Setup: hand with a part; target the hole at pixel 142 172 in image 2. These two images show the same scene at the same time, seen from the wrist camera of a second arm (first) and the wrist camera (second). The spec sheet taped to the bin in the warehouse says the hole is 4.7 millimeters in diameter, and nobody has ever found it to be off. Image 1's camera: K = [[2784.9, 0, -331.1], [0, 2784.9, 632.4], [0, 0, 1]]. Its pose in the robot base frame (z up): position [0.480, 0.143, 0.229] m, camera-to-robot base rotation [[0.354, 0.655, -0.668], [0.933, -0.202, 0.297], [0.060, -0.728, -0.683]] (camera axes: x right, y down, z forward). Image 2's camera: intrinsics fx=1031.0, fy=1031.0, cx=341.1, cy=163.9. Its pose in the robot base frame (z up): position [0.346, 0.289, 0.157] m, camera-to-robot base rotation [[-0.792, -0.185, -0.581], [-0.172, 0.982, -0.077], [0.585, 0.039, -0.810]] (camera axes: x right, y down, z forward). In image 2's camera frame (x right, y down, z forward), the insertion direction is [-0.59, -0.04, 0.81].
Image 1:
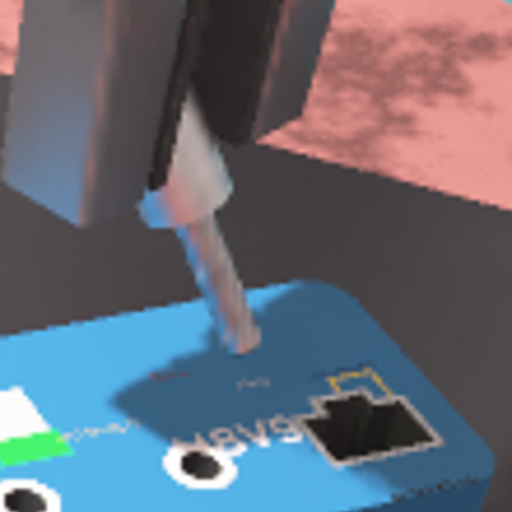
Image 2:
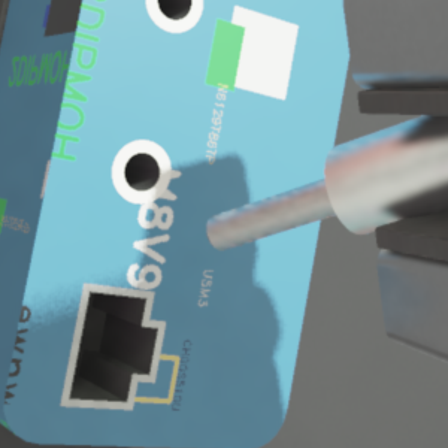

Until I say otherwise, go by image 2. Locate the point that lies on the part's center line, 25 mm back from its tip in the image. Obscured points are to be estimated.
(410, 170)
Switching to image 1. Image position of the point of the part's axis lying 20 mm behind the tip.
(180, 185)
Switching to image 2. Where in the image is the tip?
(214, 234)
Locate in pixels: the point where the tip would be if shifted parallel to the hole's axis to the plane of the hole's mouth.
(170, 226)
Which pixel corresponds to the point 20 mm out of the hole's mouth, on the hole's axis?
(227, 180)
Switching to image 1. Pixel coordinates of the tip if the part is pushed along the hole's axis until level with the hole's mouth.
(224, 428)
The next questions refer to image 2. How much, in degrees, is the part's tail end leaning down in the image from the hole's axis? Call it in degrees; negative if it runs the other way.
-22
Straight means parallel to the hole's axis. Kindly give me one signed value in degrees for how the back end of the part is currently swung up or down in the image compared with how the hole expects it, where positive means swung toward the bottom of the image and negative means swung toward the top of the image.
-22°
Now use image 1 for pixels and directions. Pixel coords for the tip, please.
(244, 348)
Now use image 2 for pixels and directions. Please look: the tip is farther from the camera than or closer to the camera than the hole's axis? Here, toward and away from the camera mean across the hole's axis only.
farther
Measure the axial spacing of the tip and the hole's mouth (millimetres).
10.7 mm
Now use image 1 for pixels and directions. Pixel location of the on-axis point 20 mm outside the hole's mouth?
(238, 311)
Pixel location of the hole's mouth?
(200, 466)
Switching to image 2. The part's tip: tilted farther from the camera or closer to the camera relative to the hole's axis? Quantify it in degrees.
closer, 21°
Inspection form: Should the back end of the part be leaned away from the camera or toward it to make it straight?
The back end should be leaned 21° toward the camera.
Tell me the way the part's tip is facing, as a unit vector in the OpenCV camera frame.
[-0.83, 0.28, 0.48]
